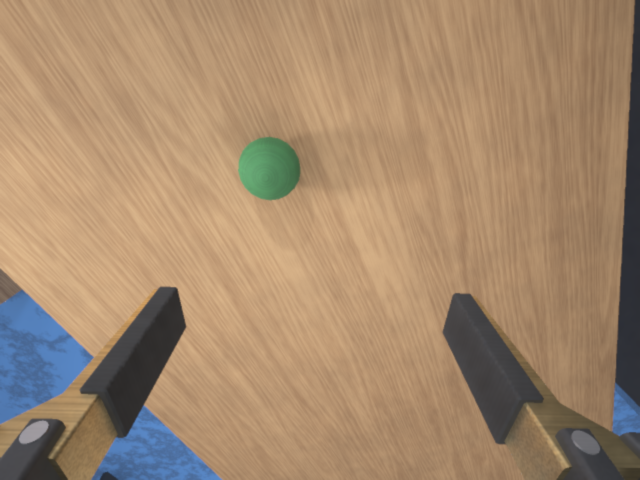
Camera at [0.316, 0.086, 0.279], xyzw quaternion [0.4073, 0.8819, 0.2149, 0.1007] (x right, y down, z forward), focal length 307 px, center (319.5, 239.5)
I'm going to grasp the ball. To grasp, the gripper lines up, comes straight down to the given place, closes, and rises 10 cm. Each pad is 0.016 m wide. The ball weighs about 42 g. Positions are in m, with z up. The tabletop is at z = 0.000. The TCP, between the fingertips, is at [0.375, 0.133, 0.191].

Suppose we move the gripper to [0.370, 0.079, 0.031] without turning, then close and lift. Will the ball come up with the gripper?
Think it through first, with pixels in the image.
Open fingertips: [205, 132] and [331, 136]
Their height above the table: 0.031 m
Way in: clear.
The fingers overlap it by 0.010 m from their tips.
They only catch its edge, so the first finger pushes it aside.
Answer: No.

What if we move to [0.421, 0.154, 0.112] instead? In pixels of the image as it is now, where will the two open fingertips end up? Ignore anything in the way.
[222, 287] and [369, 290]

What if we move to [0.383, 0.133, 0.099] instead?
[233, 222] and [385, 225]

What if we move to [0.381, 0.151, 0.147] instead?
[240, 276] and [428, 280]

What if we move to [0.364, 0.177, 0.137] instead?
[301, 273] and [477, 277]
